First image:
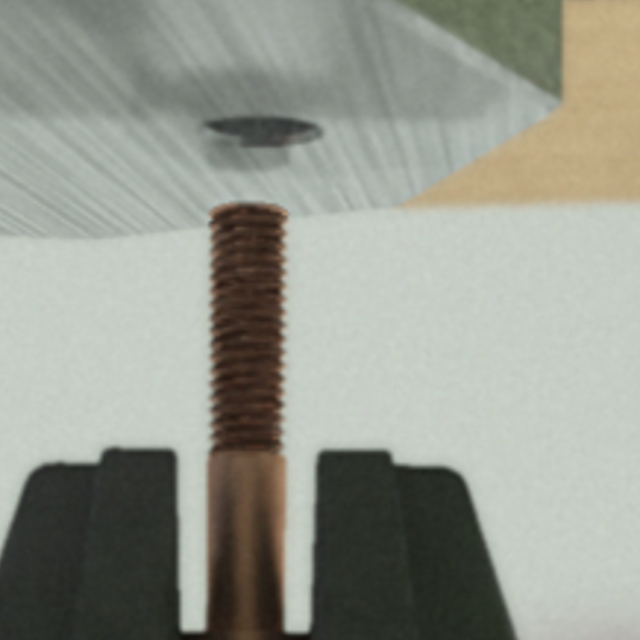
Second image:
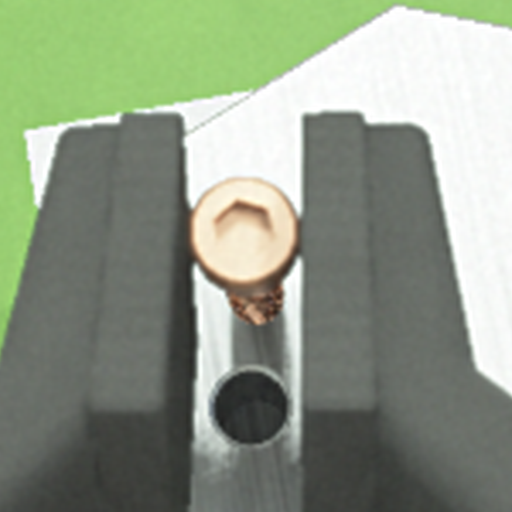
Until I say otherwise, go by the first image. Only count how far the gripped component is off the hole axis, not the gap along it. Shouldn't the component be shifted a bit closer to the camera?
Yes
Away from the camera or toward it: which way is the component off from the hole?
away
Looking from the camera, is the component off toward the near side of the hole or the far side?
Far side
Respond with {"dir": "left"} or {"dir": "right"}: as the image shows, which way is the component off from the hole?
{"dir": "left"}
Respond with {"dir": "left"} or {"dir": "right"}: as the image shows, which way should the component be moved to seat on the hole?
{"dir": "right"}
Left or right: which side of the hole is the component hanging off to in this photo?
left
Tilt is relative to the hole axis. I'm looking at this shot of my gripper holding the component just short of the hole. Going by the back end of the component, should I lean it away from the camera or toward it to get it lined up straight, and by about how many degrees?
Away from the camera, 3.3°
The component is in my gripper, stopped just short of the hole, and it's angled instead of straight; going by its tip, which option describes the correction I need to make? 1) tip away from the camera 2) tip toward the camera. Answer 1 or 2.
2
